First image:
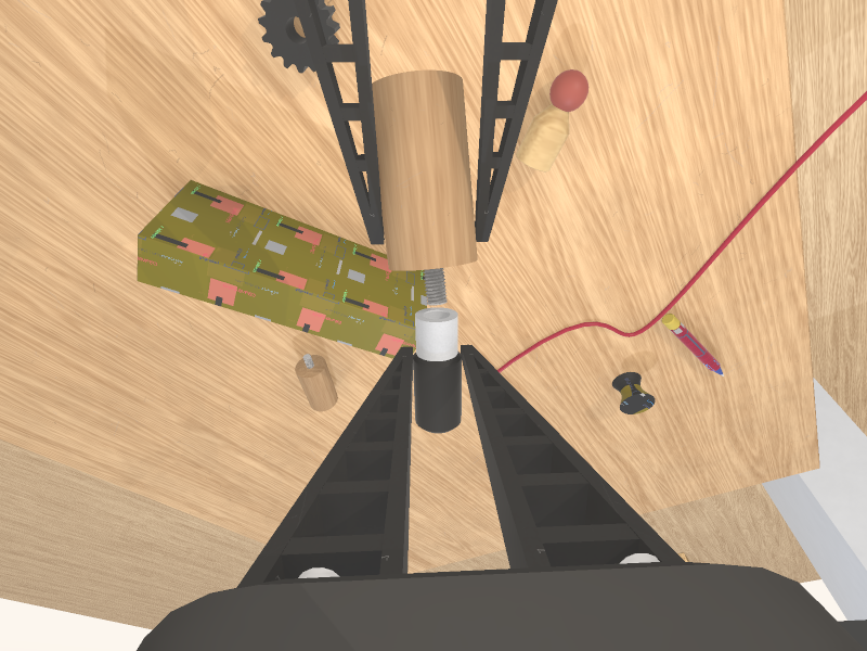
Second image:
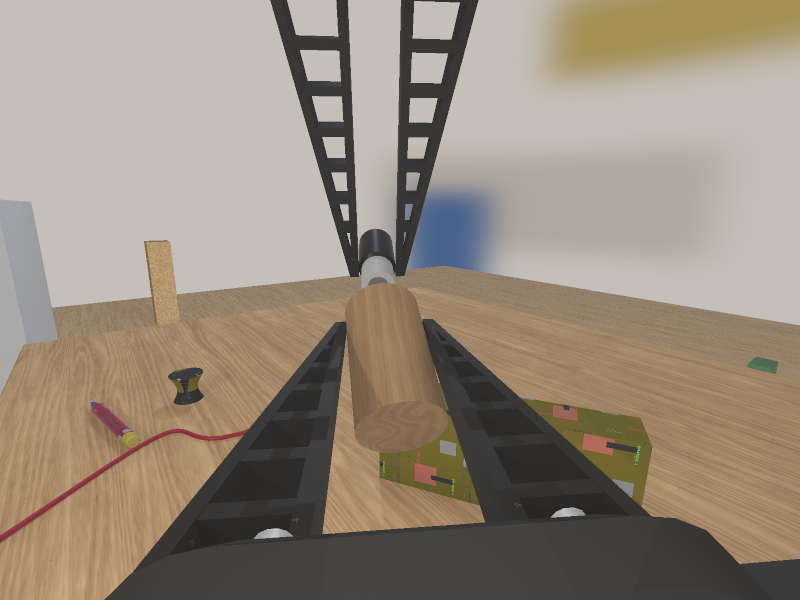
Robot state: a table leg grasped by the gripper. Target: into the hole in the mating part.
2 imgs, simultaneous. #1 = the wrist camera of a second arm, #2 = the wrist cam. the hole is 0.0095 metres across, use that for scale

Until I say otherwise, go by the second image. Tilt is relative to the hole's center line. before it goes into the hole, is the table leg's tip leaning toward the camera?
yes
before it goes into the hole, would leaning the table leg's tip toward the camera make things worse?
yes
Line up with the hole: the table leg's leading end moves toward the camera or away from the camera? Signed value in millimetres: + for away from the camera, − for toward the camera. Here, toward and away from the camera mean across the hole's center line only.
0.4
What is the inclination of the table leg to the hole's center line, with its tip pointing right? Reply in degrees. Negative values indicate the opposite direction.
-4
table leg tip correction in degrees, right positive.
4
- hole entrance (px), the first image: (436, 314)
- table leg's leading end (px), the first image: (437, 303)
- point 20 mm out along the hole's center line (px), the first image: (435, 262)
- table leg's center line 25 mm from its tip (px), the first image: (429, 234)
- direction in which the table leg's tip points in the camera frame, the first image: [0.10, 0.96, 0.24]
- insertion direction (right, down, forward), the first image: [0.02, 0.93, 0.37]
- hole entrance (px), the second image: (378, 285)
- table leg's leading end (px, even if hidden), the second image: (378, 290)
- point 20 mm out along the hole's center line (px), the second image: (379, 309)
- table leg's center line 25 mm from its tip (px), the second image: (384, 327)
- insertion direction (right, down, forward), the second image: [-0.08, -0.56, 0.83]
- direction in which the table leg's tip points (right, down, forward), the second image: [-0.15, -0.66, 0.74]
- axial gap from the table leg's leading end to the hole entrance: 4.6 mm
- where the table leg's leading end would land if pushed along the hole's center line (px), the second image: (377, 285)
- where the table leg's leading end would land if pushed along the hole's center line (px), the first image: (437, 314)
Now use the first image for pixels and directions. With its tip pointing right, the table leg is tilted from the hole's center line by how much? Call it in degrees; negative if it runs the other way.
5
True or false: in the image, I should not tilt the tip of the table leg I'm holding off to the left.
False
